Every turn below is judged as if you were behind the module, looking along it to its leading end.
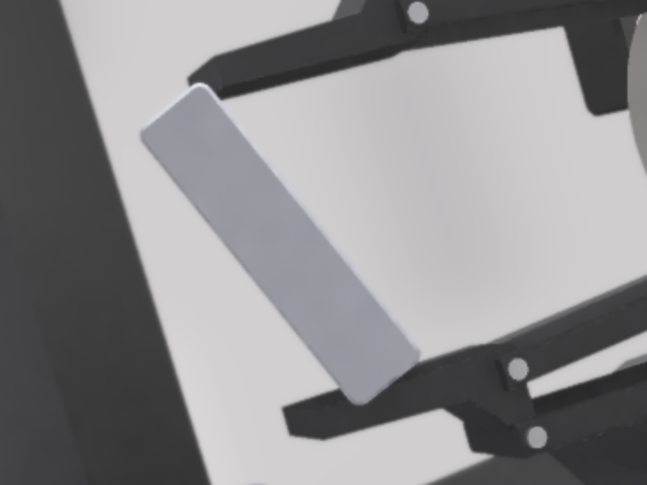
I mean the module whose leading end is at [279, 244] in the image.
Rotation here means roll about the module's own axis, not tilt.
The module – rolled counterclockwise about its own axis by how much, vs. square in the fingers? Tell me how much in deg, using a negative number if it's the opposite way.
-23
